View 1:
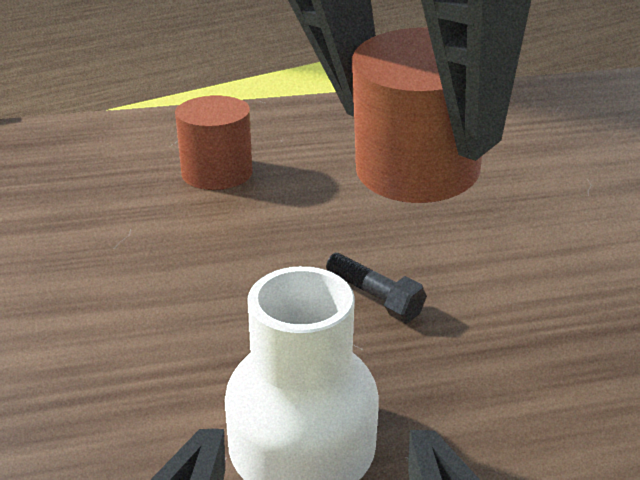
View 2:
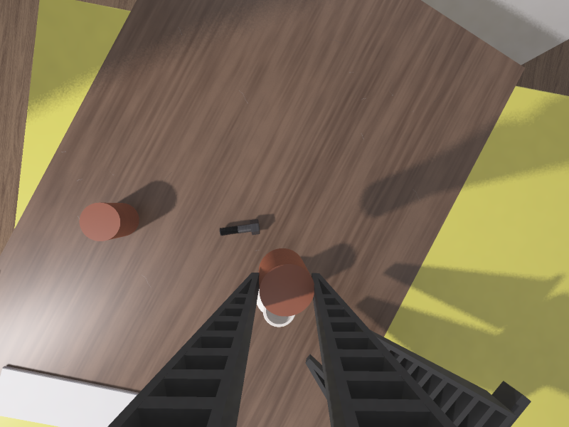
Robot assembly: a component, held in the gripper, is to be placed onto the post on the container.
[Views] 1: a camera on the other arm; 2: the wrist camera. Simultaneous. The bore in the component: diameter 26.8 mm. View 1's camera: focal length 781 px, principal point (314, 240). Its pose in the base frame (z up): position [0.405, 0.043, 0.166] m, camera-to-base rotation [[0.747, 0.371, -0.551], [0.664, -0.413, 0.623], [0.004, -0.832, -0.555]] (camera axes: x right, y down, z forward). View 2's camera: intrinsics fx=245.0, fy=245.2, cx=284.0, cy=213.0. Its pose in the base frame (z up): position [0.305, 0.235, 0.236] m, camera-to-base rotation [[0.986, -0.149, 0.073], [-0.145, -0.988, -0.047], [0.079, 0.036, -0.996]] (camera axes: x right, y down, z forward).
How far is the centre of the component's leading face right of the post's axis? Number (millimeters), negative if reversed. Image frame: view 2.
6.6

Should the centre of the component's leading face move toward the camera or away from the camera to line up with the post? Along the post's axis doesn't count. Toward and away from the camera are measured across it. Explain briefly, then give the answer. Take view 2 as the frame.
View 2: leading end at (281, 270), post at (279, 310)
View 1: leading end at (417, 166), post at (301, 296)
Let g be the gap along the axis, d the offset away from view 2's camera, and s the offset to the right in view 2
s ≈ 6.6 mm
In view 2 it looks -25.0 mm out along the axis: 0.41 g + 0.91 d - 0.04 s = -25.0
In view 1 it looks 32.3 mm out along the axis: 0.79 g - 0.46 d - 0.4 s = 32.3
Solving: g = 22.5 mm, d = -37.3 mm
Final answer: away

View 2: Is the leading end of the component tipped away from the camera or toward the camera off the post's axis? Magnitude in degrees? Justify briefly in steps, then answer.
If it were straight, the component would be seen about 16° from end-on
It's seen about 23° from end-on
Its tail end leans 23 - 16 = 7° away from the camera, so its leading end points toward the camera
Final answer: toward, 7°
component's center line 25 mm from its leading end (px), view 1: (420, 76)
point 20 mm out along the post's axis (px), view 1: (300, 226)
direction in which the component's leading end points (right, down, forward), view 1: [0.06, 0.77, 0.64]
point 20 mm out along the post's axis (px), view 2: (281, 323)
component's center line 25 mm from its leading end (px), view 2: (286, 286)
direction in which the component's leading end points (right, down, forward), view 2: [-0.12, -0.15, 0.98]
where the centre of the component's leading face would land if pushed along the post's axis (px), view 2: (279, 262)
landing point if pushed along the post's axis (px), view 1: (411, 241)

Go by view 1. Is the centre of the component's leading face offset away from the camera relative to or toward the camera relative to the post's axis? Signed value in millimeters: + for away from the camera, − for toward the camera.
26.2

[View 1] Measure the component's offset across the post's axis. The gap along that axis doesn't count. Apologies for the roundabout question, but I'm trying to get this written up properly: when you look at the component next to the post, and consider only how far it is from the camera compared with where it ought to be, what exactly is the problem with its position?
It's too far from the camera

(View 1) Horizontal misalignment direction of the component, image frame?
right
